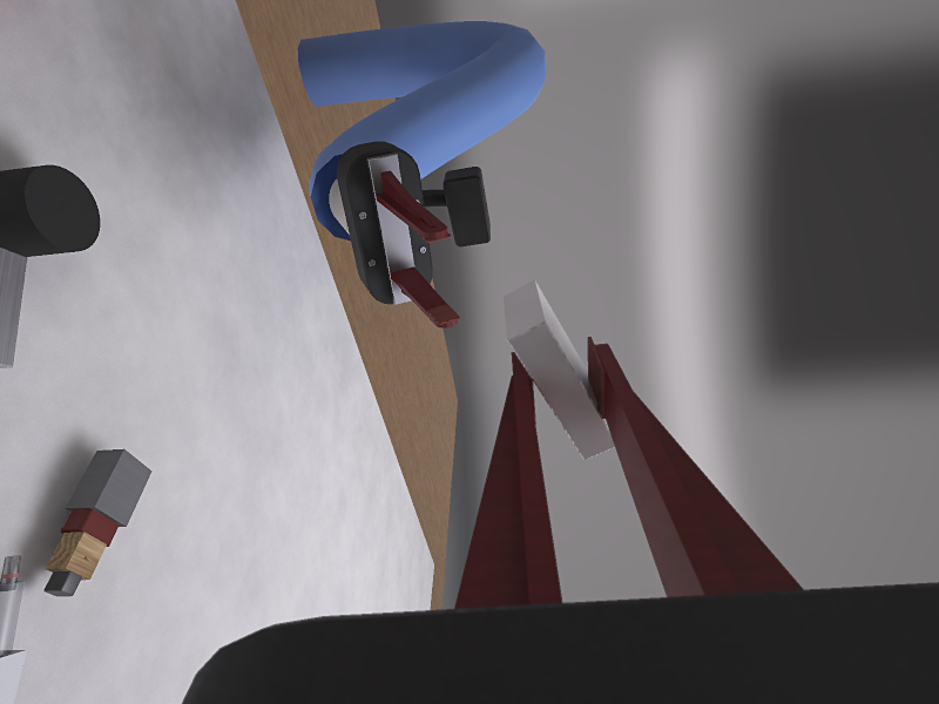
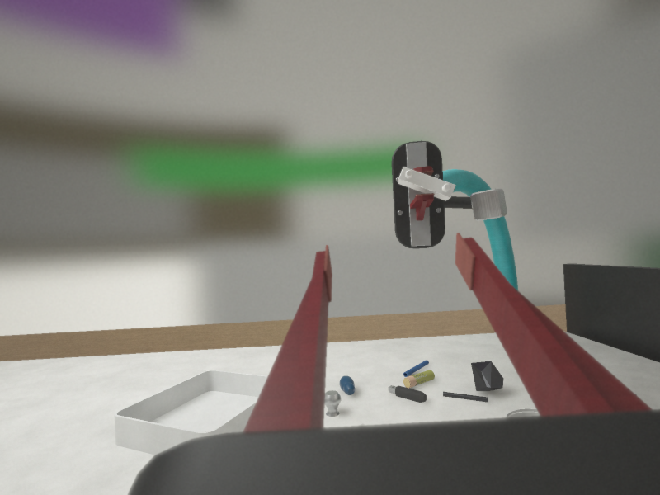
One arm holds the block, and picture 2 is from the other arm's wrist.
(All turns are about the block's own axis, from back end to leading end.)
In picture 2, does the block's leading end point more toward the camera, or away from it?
toward
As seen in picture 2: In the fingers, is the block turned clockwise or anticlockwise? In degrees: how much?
clockwise, 25°
